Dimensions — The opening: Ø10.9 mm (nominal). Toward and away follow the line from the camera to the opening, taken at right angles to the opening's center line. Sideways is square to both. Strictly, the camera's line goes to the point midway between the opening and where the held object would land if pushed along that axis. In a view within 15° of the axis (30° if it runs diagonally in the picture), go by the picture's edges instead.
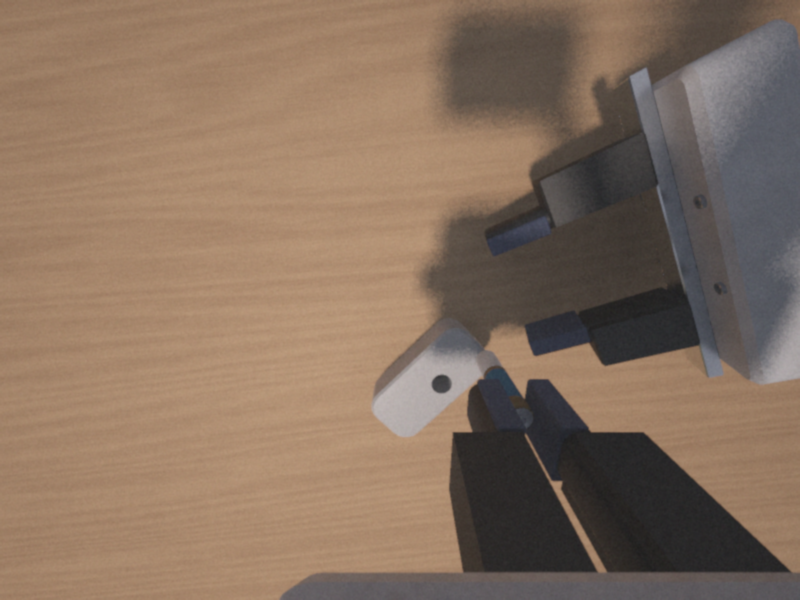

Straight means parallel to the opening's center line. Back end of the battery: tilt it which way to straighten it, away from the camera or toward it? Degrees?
Toward the camera, 6°
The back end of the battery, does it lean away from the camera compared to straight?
Yes
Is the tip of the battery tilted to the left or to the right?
The tip is tilted to the right.
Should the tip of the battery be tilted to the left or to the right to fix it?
The tip should be tilted to the left.
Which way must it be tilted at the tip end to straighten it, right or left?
left
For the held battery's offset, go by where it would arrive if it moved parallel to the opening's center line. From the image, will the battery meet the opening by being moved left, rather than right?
Yes
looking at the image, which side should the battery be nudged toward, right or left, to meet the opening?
left
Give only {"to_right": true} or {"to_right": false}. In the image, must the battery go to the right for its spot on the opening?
{"to_right": false}
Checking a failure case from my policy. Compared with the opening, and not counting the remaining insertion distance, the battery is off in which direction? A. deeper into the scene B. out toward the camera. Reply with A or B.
B
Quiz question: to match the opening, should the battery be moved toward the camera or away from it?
Away from it
